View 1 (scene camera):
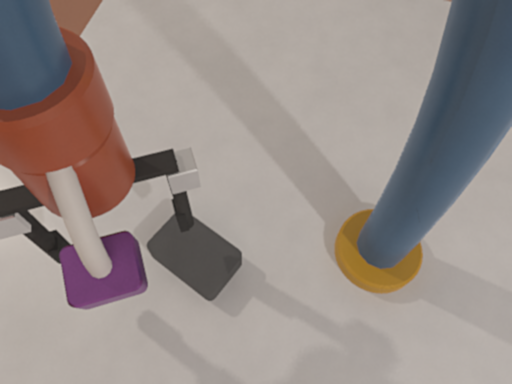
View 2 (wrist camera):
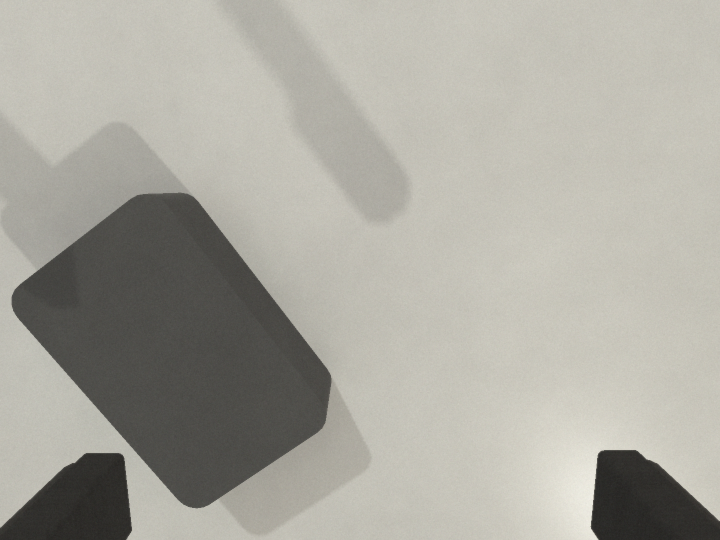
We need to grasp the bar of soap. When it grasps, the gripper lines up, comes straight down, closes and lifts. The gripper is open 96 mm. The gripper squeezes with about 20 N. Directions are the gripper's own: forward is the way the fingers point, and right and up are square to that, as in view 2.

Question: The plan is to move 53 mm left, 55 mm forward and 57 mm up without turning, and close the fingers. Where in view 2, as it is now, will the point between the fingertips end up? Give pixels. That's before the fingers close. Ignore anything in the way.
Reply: (183, 205)

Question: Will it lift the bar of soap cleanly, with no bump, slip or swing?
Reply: No
